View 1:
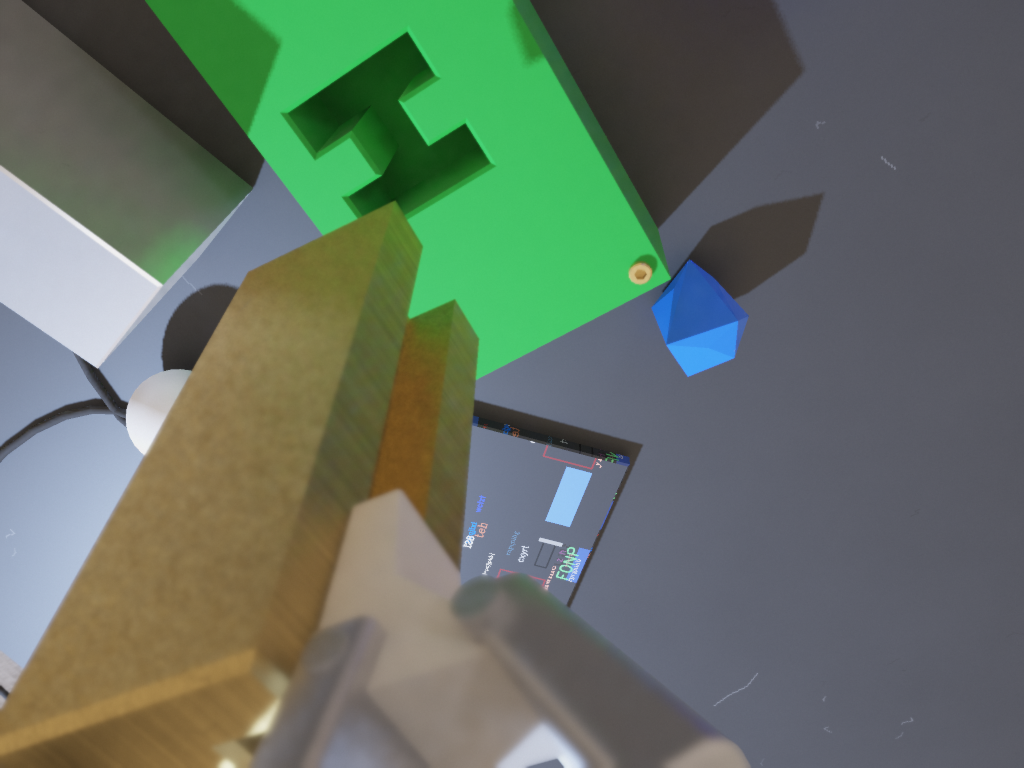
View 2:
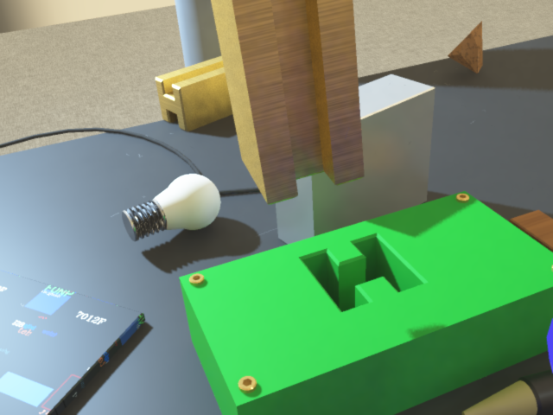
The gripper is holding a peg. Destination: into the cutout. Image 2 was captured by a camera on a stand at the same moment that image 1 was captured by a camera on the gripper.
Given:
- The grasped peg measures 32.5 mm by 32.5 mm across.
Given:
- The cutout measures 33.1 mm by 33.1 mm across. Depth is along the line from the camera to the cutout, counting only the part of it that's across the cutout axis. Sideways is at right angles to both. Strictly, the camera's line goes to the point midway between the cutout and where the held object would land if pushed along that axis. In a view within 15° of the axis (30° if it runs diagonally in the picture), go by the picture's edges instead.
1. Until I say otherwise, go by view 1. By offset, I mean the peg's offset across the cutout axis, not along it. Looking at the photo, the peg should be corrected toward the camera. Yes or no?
Yes

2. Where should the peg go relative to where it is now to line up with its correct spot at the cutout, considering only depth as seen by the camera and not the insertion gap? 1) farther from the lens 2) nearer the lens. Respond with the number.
2

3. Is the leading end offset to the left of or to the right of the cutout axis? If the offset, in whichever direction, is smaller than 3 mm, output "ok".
right

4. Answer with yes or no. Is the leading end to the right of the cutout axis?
yes

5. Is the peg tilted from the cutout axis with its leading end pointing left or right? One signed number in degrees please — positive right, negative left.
-4

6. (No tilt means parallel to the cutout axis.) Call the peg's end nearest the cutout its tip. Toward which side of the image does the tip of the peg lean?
Left

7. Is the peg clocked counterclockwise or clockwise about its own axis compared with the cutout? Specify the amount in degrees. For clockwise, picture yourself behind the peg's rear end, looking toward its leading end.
5° clockwise

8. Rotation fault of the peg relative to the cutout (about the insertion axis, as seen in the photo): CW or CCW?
CW

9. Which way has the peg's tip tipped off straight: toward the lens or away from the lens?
Toward the lens, by 2°.

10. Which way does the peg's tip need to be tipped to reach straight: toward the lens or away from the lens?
Away from the lens, by 2°.
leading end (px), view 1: (367, 303)
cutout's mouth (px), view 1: (389, 139)
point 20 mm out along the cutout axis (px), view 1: (373, 166)
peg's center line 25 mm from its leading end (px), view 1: (345, 374)
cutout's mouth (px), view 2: (360, 269)
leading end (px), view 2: (300, 170)
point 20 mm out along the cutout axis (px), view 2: (360, 224)
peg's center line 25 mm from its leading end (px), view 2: (291, 102)
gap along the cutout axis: 42 mm
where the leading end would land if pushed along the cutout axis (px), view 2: (305, 268)
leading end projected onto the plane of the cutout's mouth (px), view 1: (401, 225)
